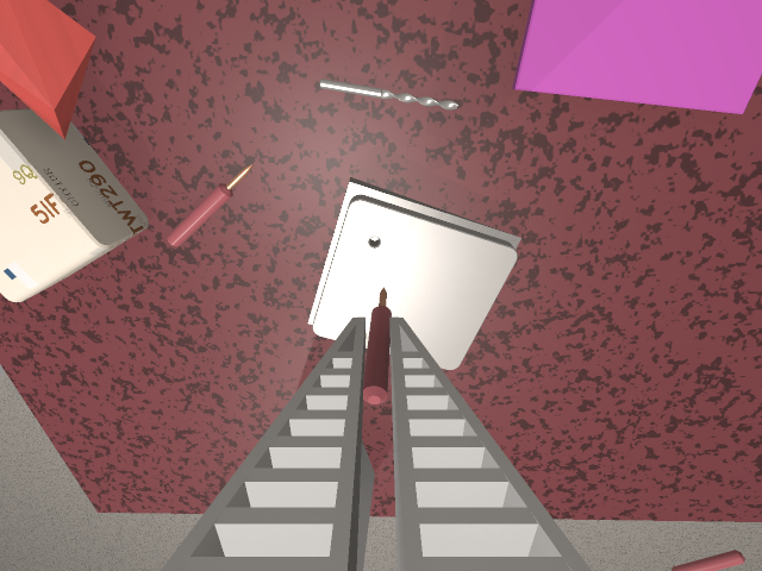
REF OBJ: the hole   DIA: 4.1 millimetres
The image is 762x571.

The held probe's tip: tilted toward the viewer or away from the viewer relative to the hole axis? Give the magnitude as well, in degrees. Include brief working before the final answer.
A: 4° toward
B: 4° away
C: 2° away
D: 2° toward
Tip at (383, 287)
50 mm back along its center line: (375, 386)
If it were straight, that would be at (385, 376)
The difference has a component of 10.0 px away from the viewer
At about 2.82 px/mm, that's 10.0 / 2.82 = 3.5 mm
Its tail end leans asin(3.5 / 50) = 4° that way, so its tip points toward the viewer
So: A
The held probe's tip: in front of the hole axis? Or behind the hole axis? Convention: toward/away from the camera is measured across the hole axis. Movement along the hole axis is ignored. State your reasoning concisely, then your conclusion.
Tip at (383, 287), hole at (374, 242)
Gap along the axis ≈ 13.4 mm
Pushed straight in, it lands at (383, 271)
Its miss has a component of 29.5 px away from the viewer
Scale that way ≈ 2.28 px/mm
Offset = 29.5 / 2.28 = 12.9 mm
So: behind
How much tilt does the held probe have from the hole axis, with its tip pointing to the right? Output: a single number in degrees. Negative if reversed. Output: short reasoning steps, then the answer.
Tip at (383, 287)
50 mm back along its center line: (375, 386)
If it were straight, that would be at (385, 376)
The difference has a component of 10.5 px to the left
At about 3.68 px/mm, that's 10.5 / 3.68 = 2.9 mm
Its tail end leans asin(2.9 / 50) = 3° that way, so its tip points to the right
So: 3
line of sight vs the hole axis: 22°
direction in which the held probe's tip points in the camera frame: [0.06, -0.54, 0.84]
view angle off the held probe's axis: 33°
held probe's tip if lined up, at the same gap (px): (374, 256)
